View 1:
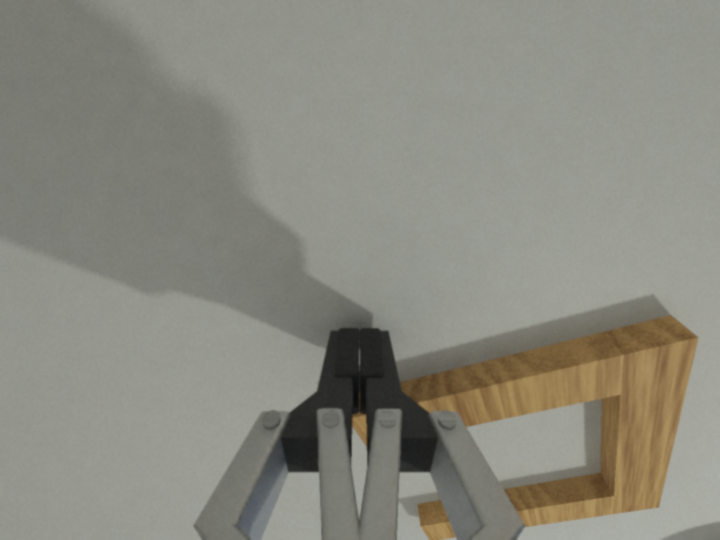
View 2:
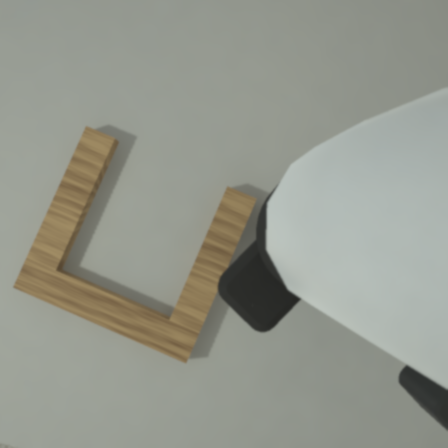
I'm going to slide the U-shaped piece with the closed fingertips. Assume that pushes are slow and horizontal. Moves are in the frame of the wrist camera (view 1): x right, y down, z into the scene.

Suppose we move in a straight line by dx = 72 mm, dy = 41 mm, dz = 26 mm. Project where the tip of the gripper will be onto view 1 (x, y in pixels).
(523, 425)

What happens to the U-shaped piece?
It slides along with almost no turn.

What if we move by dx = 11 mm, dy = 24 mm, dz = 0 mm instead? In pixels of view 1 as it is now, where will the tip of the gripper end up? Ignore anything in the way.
(389, 413)
